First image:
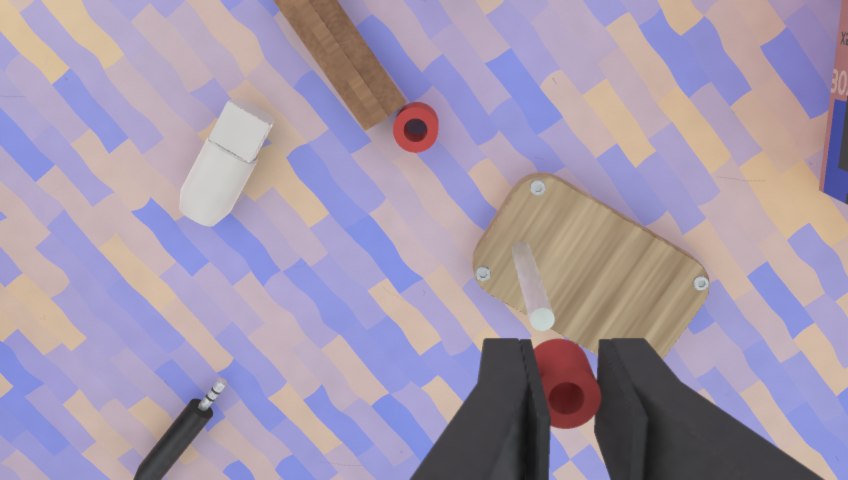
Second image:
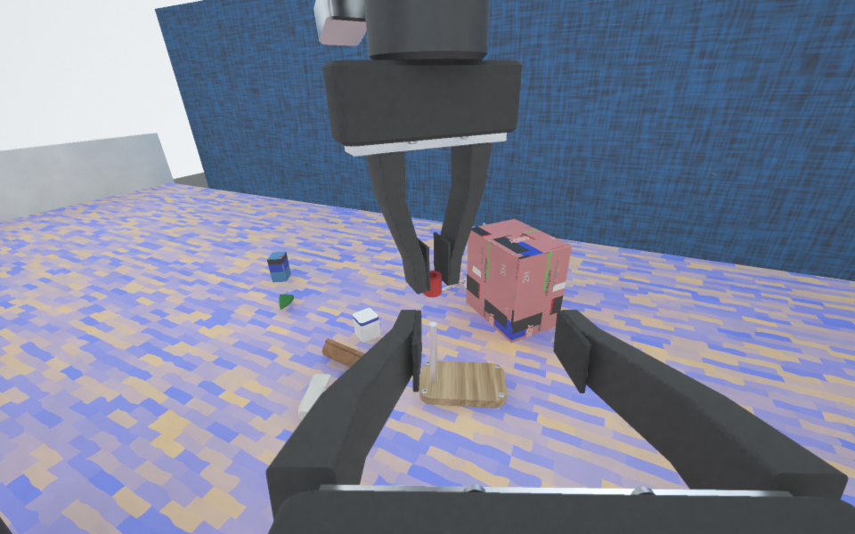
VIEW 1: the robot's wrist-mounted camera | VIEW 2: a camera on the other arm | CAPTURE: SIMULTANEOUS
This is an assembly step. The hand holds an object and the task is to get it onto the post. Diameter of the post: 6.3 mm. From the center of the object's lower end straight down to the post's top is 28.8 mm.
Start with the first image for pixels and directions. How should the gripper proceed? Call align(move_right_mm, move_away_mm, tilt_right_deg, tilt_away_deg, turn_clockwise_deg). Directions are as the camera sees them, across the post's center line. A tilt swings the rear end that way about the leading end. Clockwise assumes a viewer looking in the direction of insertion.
align(0.0, 0.0, 0, 0, 0)
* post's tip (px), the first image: [542, 319]
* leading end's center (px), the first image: [557, 367]
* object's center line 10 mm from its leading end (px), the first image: [563, 387]
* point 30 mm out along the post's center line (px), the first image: [557, 369]
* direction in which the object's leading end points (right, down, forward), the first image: [0.03, -0.28, 0.96]
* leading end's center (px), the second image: [432, 292]
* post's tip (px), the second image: [432, 324]
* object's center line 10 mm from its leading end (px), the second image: [432, 281]
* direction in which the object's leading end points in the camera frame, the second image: [0.02, 0.89, 0.46]
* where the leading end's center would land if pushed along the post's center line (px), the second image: [432, 324]
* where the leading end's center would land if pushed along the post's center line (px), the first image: [542, 319]
